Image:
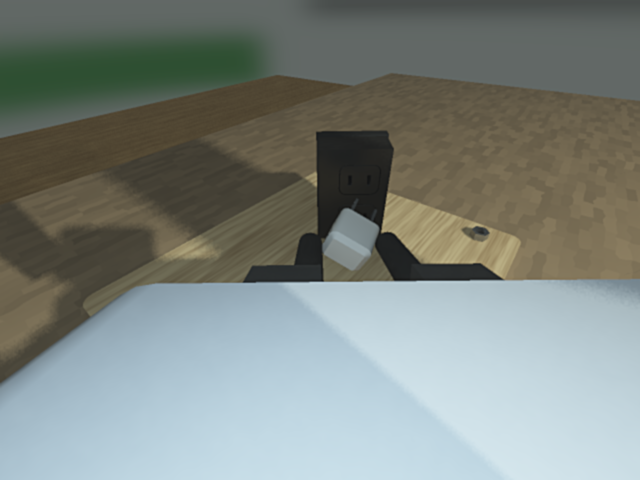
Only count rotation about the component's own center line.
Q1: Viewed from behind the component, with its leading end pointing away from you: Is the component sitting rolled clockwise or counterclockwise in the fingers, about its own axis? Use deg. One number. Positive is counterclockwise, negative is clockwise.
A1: -24
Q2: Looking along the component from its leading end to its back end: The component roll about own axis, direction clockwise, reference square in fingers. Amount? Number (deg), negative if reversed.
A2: -24
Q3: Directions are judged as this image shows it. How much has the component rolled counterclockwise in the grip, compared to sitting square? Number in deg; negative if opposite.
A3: -24
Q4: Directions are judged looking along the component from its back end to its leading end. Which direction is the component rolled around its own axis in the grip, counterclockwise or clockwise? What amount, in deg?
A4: 24° clockwise
